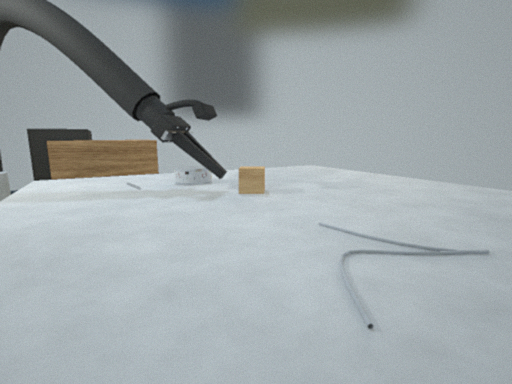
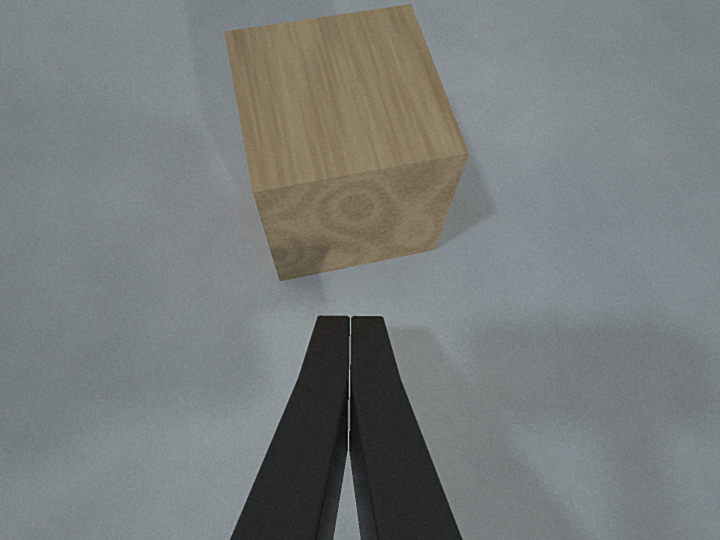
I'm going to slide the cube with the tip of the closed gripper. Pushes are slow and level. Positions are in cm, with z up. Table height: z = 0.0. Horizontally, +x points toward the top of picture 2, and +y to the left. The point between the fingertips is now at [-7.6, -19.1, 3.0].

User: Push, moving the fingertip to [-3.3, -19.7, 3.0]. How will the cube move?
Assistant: It slides, and turns counterclockwise by about 5° (seen from above).

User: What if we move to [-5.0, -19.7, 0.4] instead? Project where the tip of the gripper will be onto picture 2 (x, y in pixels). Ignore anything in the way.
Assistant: [375, 287]

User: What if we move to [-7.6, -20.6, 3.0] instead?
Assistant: [423, 352]

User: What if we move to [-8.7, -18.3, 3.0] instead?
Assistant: [312, 408]
